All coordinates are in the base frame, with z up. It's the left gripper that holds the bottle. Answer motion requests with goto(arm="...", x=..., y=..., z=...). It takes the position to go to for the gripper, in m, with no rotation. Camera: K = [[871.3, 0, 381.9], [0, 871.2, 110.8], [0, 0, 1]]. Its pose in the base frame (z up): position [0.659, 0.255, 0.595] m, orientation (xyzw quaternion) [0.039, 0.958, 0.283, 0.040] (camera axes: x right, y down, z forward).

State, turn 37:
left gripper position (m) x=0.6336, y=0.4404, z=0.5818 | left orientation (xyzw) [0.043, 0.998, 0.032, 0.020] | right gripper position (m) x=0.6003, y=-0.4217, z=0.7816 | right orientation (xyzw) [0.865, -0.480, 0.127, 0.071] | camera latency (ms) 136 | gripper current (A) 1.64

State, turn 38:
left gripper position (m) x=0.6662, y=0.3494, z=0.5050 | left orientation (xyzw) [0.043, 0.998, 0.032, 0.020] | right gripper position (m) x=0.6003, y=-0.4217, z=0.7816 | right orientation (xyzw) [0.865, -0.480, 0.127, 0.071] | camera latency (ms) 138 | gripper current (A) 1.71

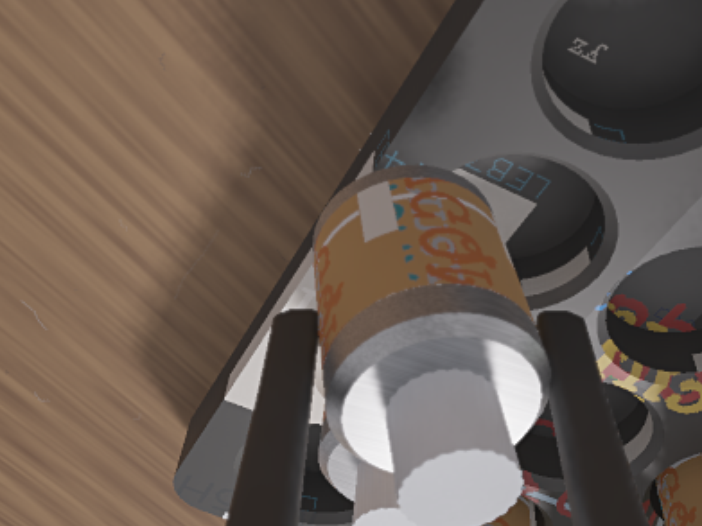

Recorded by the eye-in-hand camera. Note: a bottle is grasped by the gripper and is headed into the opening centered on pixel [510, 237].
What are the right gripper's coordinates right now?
x=0.6003, y=-0.4217, z=0.7816
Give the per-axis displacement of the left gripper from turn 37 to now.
x=0.0326, y=-0.0910, z=-0.0768
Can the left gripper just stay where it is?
goto(arm="left", x=0.6662, y=0.3494, z=0.5050)
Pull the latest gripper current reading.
1.71 A
